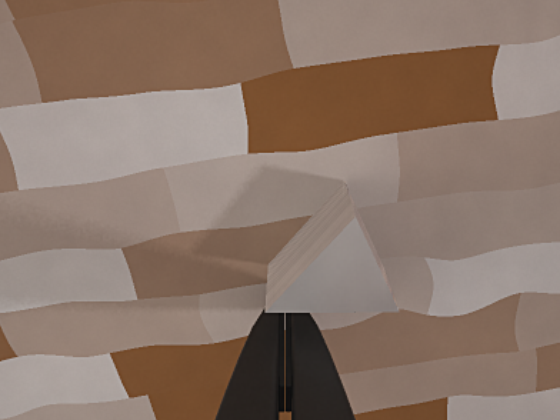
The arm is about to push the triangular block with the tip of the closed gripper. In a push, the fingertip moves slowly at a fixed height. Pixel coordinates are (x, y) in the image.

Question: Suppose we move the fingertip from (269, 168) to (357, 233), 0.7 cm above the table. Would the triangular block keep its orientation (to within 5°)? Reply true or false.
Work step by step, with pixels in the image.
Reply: In the image, it goes mostly right.
The center of mass is at (335, 258). Projected to the push's height, it's at (333, 247).
The push's line passes above the center of mass.
Pushing right, above the center of mass, turns it clockwise.
Answer: false
